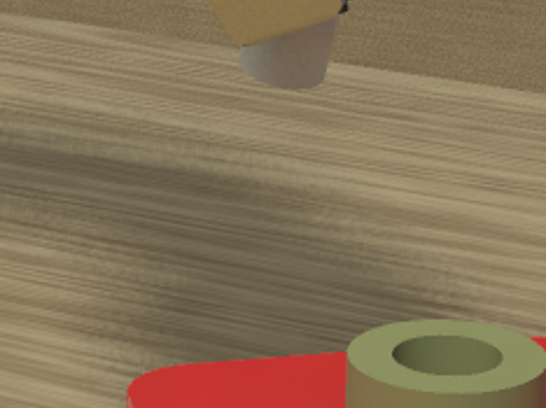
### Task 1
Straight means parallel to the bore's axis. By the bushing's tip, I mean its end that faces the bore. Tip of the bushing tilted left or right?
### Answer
Left
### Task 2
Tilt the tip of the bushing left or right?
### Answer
Right
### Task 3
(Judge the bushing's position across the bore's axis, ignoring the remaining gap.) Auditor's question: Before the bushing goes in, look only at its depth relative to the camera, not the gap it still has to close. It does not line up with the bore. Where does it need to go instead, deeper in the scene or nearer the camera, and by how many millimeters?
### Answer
Nearer the camera, 5.9 mm
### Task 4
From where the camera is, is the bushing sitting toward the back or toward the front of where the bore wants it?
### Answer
back
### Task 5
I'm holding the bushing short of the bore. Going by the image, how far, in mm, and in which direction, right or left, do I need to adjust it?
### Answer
26.4 mm, right
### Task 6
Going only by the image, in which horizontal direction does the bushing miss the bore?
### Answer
Leftward
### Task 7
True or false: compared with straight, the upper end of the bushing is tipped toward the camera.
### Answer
True
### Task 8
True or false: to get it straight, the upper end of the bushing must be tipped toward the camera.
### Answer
False
